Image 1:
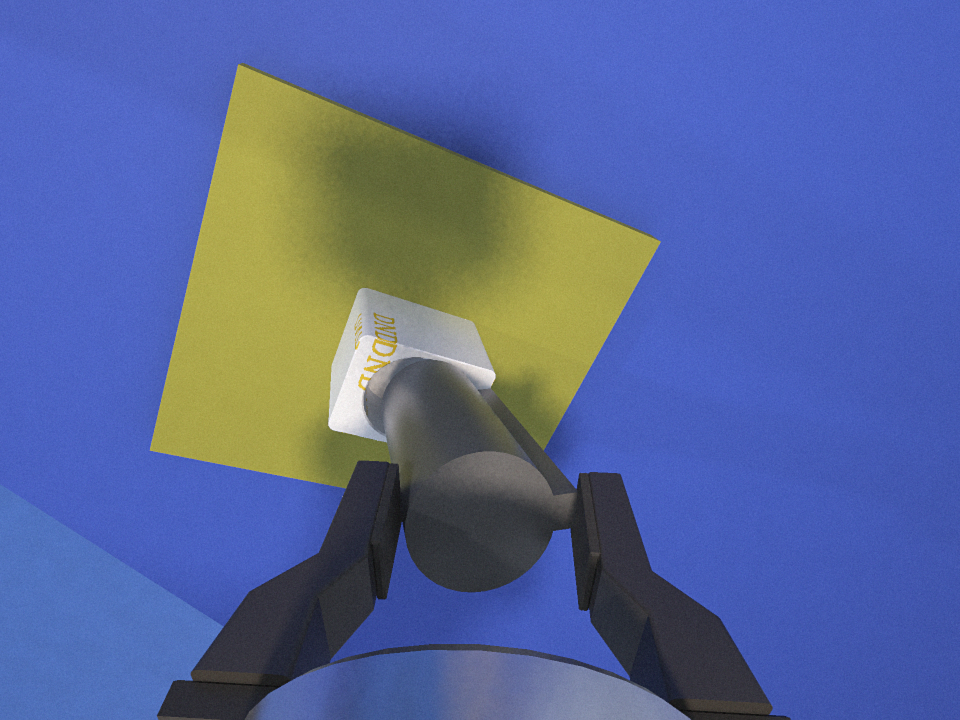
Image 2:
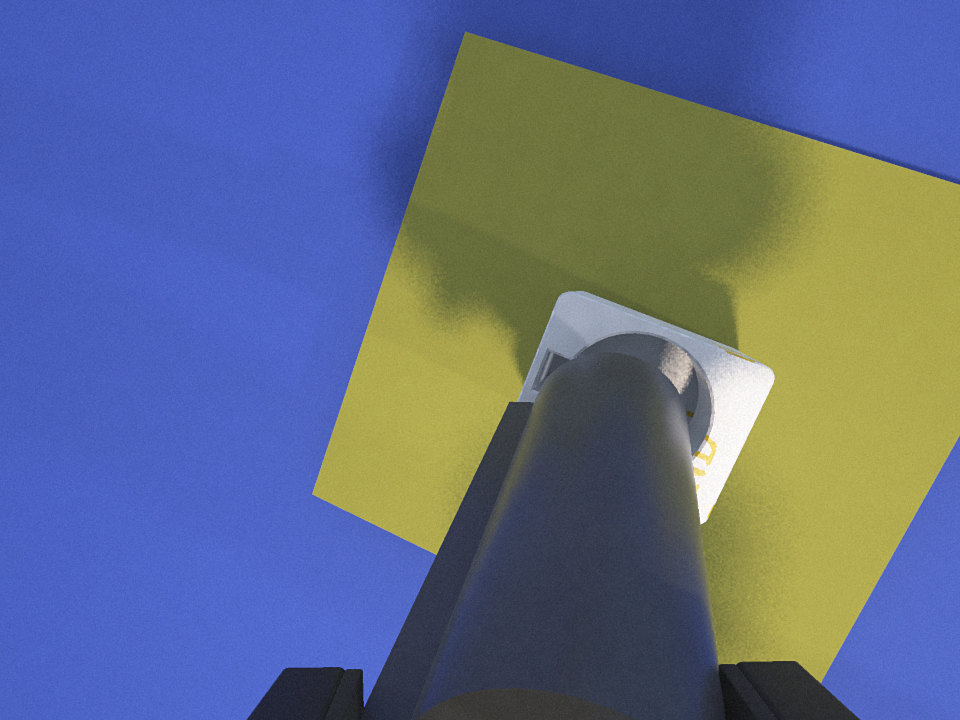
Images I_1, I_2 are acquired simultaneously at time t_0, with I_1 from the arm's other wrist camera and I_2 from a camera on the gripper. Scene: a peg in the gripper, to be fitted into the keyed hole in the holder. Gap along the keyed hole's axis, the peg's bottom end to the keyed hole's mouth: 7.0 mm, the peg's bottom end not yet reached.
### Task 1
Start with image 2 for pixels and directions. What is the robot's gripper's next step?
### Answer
Tilt the peg's tail end 15° up in the image, pivoting on its tip. Twist it 22° clockwise, as seen from its tail end. Shift the peg 5.3 mm right and 1.9 mm up in the image. Then guide it straight in.
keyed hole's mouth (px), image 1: (412, 401)
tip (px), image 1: (429, 406)
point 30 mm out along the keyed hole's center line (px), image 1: (421, 453)
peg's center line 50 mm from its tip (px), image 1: (455, 464)
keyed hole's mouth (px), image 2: (632, 408)
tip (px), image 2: (607, 421)
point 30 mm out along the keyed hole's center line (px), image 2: (633, 440)
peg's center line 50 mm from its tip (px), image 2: (587, 581)
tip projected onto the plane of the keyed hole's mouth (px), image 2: (608, 415)
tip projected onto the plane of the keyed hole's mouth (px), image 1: (427, 395)
